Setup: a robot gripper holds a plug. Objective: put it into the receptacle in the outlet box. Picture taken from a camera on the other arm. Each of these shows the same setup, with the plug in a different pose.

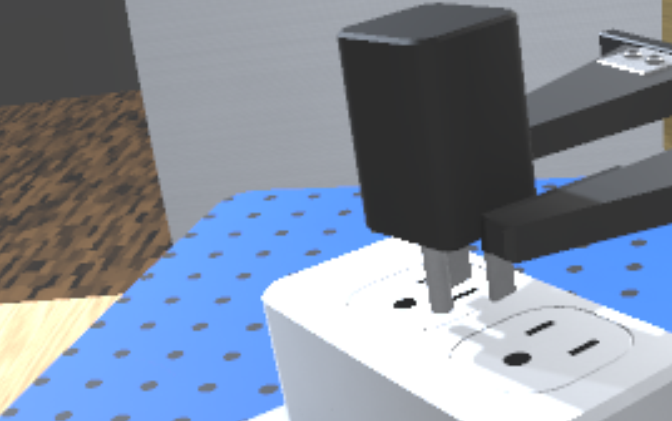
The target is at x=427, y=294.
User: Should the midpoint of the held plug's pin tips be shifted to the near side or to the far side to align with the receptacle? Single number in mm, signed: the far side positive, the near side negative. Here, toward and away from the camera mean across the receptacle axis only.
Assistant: +11
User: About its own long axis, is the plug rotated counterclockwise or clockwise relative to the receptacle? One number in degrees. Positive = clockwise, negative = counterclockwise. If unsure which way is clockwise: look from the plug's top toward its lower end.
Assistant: -8
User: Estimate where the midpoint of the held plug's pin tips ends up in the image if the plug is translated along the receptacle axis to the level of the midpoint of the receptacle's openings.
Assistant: x=465, y=312
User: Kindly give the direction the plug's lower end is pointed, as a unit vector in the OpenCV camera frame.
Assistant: [0.09, 0.95, 0.30]

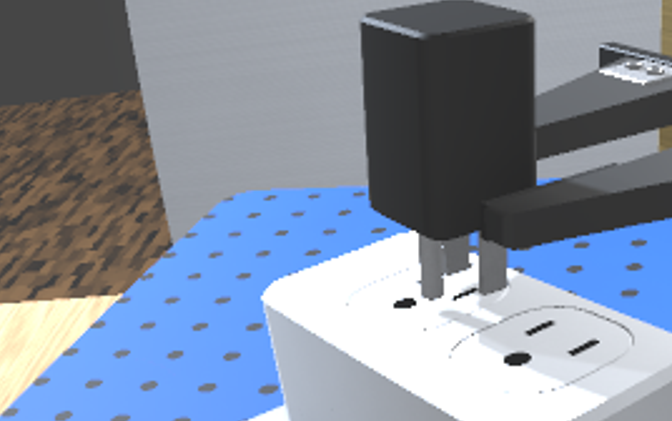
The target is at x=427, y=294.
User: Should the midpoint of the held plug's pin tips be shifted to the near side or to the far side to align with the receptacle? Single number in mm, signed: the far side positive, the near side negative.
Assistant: +4
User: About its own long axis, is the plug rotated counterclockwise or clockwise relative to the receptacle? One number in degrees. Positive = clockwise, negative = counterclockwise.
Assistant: 0
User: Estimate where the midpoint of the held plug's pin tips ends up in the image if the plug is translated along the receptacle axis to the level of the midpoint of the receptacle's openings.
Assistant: x=456, y=298
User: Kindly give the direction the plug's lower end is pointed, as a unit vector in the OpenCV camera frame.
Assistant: [0.00, 0.96, 0.30]

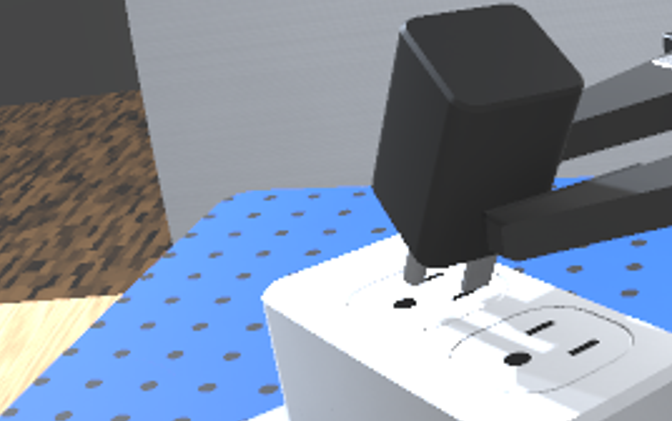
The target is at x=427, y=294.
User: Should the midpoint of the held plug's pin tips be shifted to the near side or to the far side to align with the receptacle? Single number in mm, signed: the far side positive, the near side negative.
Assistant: +4
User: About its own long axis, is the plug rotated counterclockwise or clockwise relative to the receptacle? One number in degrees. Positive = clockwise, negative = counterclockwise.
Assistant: +8
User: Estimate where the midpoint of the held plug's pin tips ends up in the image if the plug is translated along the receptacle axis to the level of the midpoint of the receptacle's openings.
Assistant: x=442, y=299
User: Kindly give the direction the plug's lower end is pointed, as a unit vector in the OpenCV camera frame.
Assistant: [-0.24, 0.75, 0.62]

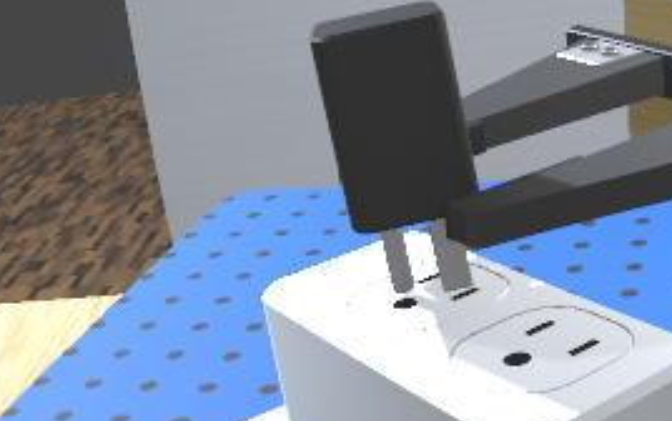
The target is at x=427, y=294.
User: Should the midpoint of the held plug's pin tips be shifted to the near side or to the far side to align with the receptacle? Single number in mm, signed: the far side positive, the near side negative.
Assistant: -1
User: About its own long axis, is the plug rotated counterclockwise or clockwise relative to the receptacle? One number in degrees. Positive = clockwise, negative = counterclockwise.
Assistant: +30
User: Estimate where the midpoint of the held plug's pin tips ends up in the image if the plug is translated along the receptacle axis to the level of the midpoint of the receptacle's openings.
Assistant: x=432, y=290
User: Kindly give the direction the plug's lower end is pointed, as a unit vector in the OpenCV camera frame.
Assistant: [0.17, 0.96, 0.24]

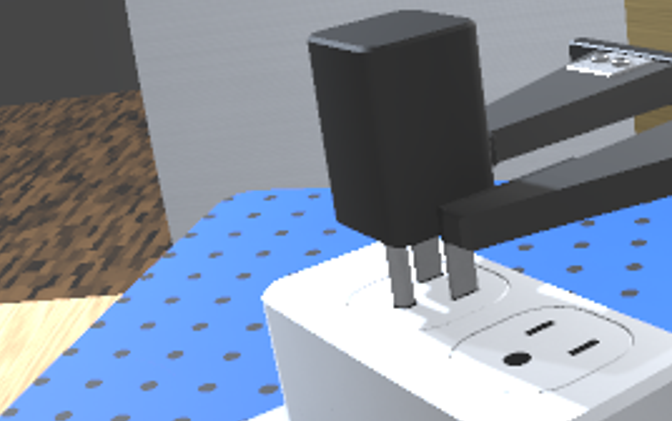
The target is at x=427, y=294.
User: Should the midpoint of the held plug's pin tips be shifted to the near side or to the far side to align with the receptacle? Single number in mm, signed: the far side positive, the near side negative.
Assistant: 0
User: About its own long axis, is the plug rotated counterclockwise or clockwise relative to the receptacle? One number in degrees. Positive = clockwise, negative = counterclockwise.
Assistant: 0
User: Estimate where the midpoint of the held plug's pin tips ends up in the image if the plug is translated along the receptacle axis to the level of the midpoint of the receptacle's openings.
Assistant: x=427, y=294
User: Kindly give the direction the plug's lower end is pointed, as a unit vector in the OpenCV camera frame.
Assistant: [0.09, 0.95, 0.30]
